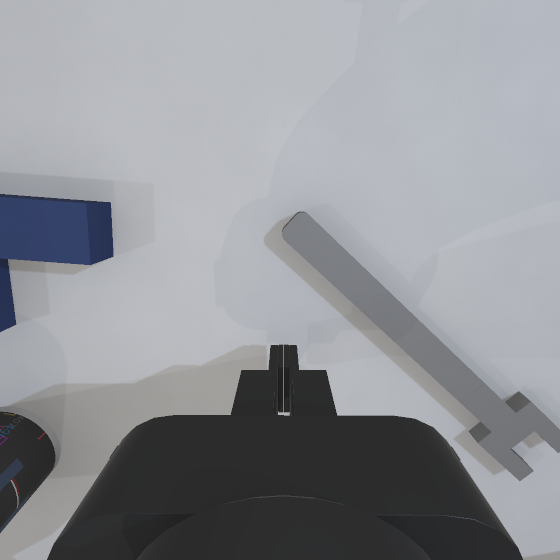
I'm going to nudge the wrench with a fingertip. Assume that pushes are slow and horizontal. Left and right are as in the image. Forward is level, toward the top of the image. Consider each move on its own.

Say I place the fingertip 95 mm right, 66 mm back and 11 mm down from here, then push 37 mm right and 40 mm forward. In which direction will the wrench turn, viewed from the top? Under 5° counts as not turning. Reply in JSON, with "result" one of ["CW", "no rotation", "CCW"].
{"result": "CCW"}

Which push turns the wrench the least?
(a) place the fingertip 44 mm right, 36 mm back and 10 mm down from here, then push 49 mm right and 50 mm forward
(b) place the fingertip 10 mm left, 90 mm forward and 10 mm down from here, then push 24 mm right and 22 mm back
(b)

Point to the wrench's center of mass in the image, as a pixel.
(437, 359)

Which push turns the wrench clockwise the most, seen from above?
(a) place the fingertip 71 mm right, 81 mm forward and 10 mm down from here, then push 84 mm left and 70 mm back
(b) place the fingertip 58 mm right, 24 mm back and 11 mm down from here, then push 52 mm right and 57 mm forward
(b)

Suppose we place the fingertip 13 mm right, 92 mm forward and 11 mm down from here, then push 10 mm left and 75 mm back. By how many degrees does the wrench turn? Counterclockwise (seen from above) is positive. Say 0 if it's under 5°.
26

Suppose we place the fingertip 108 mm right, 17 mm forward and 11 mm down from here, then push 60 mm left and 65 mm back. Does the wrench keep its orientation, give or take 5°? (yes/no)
no

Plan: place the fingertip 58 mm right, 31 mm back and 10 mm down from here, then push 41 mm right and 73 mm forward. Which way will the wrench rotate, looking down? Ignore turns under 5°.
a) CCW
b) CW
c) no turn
b

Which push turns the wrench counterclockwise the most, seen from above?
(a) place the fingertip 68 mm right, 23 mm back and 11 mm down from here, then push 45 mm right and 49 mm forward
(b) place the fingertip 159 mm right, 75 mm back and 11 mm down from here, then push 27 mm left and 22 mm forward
(a)

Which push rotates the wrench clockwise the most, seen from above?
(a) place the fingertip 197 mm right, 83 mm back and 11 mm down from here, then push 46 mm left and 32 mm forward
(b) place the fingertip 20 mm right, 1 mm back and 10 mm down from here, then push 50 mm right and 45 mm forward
(b)
